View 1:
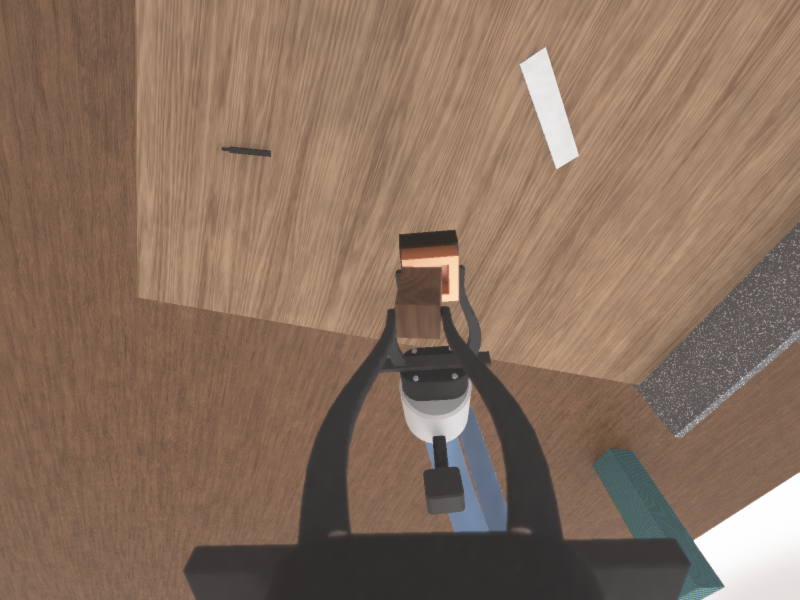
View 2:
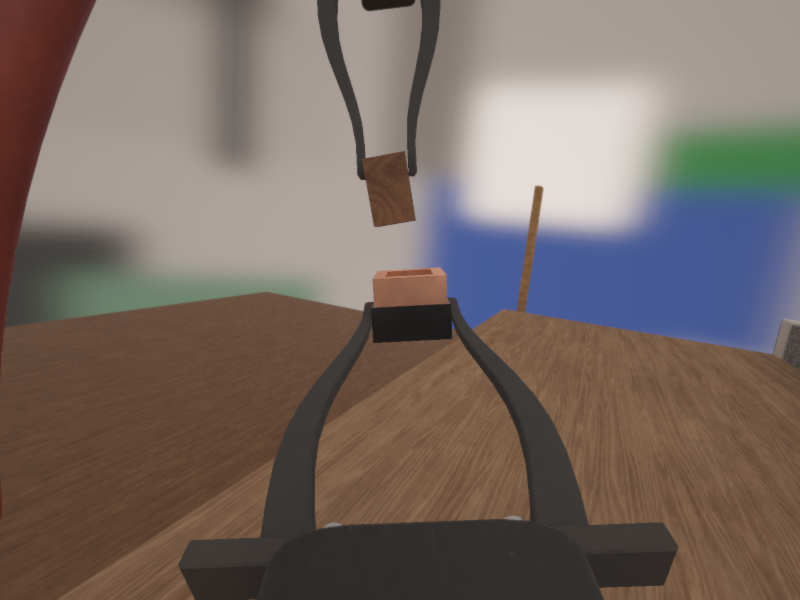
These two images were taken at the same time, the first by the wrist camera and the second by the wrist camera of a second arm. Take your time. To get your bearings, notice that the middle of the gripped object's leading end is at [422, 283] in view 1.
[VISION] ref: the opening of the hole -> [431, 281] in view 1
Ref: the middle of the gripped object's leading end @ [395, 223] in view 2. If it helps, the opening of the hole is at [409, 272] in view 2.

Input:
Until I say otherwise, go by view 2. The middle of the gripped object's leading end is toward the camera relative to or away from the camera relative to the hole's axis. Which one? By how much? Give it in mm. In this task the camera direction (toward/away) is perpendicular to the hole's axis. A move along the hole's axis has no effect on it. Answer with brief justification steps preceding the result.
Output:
View 2: leading end at [395, 223], hole at [409, 272]
View 1: leading end at [422, 283], hole at [431, 281]
Let g be the gap along the axis, d the offset away from view 2's camera, and s the offset to the right in view 2
s ≈ -5.2 mm
In view 2 it looks 26.0 mm out along the axis: 0.99 g + 0.12 d = 26.0
In view 1 it looks 0.6 mm out along the axis: 0.58 g - 0.82 d + 0.02 s = 0.6
Solving: g = 24.3 mm, d = 16.3 mm
=> 16.3 mm away

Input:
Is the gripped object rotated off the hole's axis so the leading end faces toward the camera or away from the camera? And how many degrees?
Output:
1° toward

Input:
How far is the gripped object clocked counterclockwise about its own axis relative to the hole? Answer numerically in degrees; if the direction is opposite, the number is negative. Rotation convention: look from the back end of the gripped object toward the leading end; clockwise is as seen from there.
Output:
-2

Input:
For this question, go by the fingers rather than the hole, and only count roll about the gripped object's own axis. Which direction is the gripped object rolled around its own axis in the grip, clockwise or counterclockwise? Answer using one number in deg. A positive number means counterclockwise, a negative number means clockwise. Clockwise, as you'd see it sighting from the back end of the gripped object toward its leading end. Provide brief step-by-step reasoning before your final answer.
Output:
Across its leading end, its midline runs from [376, 226] to [415, 220]
Square in the fingers, that would run from [376, 226] to [415, 220]
So it's rolled about 0°
=> 0

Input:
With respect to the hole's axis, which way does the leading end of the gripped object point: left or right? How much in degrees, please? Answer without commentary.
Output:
6° right

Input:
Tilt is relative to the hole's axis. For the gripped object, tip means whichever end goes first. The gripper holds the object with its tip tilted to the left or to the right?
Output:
The tip is tilted to the right.

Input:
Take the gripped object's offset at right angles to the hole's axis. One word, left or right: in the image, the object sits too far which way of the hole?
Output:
left

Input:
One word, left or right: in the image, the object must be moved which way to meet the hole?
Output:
right
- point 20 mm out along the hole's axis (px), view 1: [433, 301]
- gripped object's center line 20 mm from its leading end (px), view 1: [419, 305]
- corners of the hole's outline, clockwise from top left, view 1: [411, 267], [448, 264], [449, 294], [414, 296]
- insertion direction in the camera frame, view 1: [0.00, -0.61, 0.79]
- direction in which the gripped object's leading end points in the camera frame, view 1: [0.11, -0.61, 0.79]
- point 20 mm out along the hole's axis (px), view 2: [406, 231]
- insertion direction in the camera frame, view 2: [0.06, 0.98, 0.18]
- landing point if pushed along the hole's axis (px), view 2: [398, 269]
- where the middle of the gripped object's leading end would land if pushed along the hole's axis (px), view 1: [420, 259]

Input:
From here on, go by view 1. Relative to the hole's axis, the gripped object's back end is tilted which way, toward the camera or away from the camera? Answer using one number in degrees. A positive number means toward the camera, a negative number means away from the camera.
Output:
+1

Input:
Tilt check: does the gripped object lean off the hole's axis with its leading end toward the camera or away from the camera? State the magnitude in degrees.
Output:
1° away

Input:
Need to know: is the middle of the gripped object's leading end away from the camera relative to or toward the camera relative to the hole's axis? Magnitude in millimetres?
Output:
16.4 mm toward
